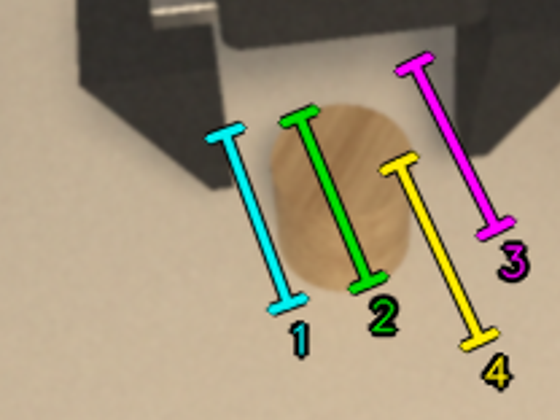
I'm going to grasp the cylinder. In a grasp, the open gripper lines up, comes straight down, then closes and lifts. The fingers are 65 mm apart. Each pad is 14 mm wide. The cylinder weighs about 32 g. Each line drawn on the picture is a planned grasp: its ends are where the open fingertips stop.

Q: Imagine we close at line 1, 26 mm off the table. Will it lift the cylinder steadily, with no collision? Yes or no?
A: No
